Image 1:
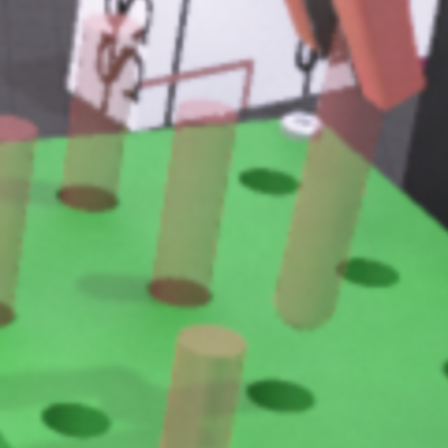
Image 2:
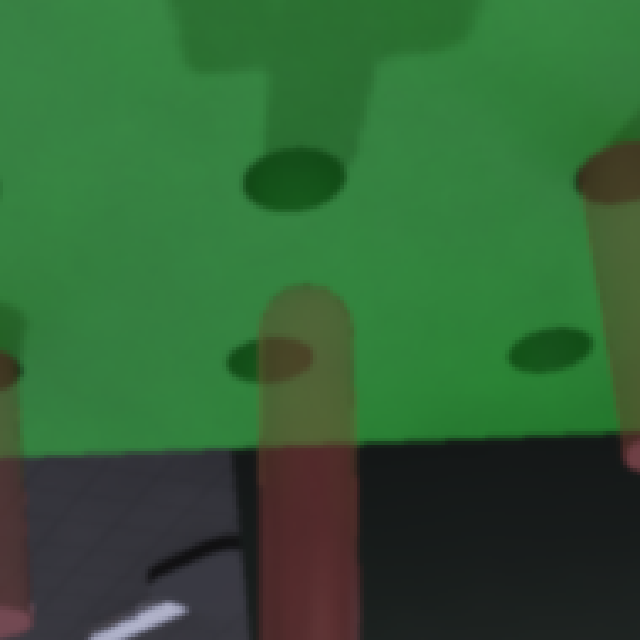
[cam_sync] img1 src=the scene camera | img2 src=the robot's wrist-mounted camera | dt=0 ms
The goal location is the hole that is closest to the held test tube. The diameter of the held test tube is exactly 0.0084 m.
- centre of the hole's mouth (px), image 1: (280,396)
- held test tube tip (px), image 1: (299,325)
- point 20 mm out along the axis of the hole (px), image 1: (303,266)
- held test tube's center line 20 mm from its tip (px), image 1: (329,199)
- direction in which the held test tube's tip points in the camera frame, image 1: [-0.12, 0.82, 0.56]
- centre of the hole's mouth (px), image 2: (294,180)
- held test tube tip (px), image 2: (306,291)
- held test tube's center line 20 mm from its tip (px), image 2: (308,493)
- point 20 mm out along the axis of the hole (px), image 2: (316,376)
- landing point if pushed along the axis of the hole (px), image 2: (294,188)
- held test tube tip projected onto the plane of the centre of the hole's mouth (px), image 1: (287,394)
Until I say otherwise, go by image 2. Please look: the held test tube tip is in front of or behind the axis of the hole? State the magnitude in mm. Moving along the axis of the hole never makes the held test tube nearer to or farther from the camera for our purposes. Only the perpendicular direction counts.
1.1 mm behind
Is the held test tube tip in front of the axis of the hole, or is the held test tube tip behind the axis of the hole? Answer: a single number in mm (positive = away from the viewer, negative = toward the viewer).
1.1
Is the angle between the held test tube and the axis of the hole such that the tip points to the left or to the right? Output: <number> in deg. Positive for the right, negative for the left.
5
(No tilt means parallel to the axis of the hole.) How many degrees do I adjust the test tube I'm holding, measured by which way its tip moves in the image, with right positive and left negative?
-5°
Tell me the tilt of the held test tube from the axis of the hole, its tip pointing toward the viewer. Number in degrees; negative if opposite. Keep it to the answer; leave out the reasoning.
-1
